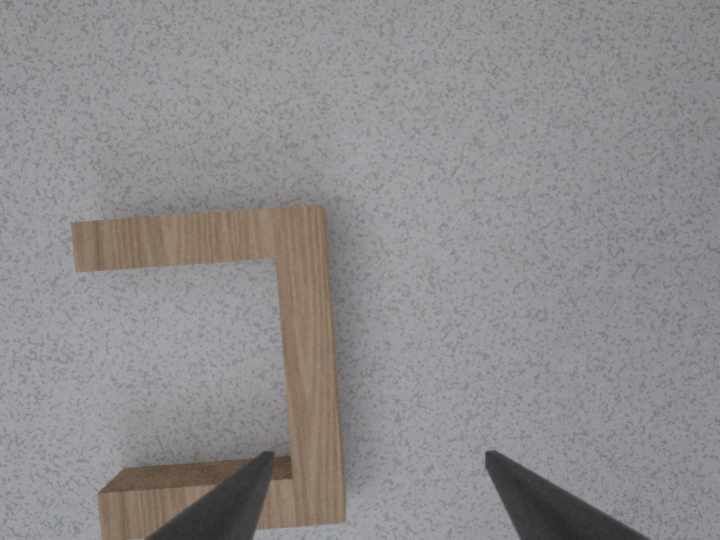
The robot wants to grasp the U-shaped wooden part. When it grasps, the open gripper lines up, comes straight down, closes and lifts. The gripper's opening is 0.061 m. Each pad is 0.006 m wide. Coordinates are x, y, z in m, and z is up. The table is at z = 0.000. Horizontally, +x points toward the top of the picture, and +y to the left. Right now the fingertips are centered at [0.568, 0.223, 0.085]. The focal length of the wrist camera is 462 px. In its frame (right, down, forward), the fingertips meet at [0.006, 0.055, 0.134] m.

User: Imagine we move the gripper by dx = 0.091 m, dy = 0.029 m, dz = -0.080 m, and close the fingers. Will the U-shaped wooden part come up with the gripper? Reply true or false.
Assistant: false

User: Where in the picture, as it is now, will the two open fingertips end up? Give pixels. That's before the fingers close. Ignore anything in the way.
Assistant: [239, 183] and [374, 184]

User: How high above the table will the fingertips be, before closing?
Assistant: 0.005 m
